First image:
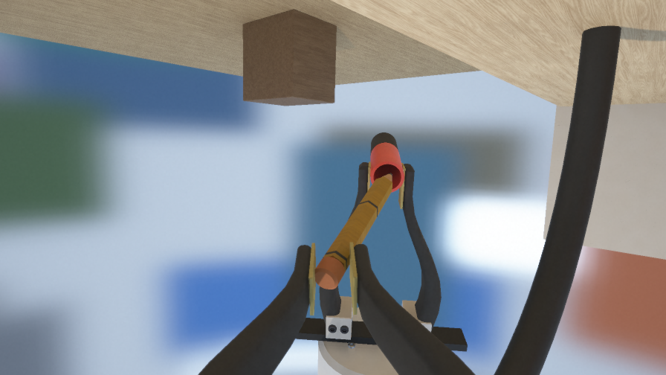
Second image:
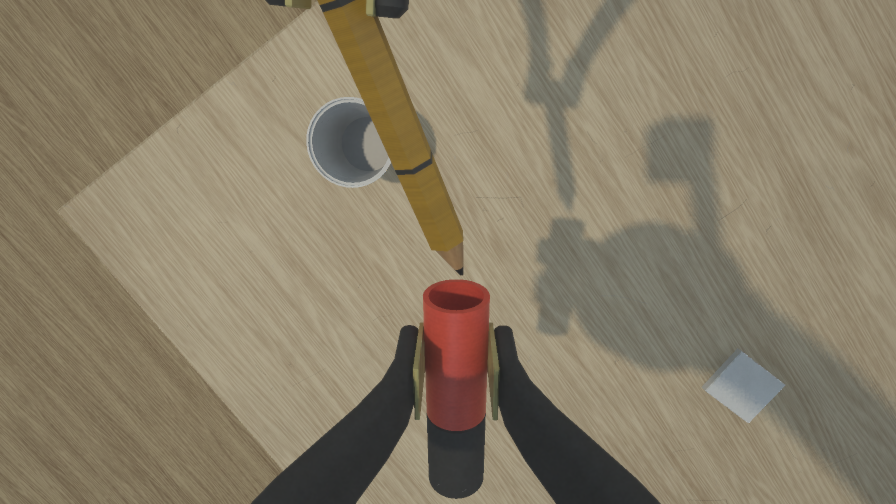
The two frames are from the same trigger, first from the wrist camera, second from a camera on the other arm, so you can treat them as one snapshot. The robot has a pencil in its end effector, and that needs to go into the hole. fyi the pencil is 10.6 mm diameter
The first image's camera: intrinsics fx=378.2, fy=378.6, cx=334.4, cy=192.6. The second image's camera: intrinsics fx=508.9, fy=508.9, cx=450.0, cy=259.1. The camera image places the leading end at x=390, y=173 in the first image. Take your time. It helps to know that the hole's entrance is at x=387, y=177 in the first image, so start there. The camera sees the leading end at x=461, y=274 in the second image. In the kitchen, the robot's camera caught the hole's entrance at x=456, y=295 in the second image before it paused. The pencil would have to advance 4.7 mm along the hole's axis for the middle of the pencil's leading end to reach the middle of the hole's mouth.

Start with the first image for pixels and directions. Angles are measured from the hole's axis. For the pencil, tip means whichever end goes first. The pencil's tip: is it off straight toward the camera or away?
Toward, by 8°.
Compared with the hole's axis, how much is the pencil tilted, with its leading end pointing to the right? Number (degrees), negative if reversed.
20
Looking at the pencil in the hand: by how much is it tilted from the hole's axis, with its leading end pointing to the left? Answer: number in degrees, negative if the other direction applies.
-20
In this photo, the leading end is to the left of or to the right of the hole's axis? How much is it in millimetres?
2.3 mm right
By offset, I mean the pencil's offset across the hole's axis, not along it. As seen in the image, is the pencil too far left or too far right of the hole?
Too far right
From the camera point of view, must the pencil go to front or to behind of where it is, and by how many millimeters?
To behind, 3.5 mm
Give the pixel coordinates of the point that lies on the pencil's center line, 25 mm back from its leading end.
x=376, y=196
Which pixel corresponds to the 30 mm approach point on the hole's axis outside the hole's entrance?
x=389, y=197
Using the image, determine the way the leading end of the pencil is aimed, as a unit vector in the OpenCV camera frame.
[0.40, -0.50, 0.76]
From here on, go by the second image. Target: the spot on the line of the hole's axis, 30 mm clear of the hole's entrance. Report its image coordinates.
x=456, y=195
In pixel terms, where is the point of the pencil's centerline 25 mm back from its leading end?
x=431, y=203
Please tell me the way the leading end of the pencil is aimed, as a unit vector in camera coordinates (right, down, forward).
[0.33, 0.75, 0.58]
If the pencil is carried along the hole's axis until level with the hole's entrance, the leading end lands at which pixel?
x=461, y=288
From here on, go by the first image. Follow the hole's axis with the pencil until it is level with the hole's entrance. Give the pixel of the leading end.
x=390, y=171
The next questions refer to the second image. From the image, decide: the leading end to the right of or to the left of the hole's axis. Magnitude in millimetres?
1.6 mm right
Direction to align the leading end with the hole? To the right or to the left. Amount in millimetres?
1.6 mm left
